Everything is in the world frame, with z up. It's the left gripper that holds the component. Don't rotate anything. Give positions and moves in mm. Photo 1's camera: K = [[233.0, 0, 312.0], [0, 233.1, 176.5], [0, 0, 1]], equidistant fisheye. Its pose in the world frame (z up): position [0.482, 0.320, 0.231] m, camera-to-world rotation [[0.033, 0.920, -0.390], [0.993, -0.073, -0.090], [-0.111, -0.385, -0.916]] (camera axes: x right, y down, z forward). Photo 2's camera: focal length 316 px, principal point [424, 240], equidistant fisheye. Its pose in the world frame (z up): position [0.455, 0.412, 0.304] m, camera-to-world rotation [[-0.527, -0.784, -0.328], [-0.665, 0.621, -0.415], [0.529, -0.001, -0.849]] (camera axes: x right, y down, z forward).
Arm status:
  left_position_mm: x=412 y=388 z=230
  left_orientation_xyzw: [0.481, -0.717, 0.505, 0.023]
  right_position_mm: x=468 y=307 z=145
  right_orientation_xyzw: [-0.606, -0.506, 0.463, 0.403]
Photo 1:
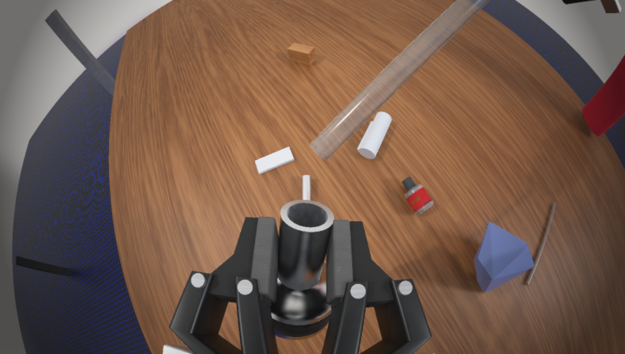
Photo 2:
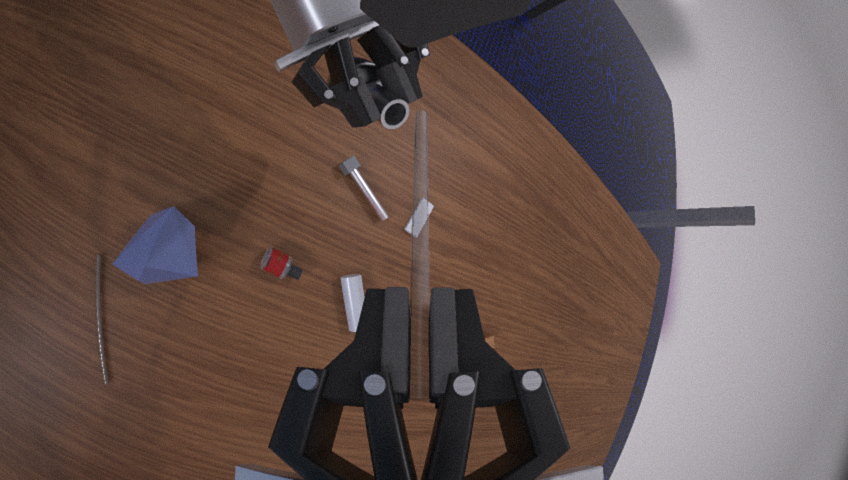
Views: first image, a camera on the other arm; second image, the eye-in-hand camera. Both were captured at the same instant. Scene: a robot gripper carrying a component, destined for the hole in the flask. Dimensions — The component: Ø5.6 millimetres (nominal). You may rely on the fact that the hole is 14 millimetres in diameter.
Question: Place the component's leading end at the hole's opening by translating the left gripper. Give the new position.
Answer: x=420 y=381 z=202
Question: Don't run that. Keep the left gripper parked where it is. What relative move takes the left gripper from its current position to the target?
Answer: x=0 y=0 z=0
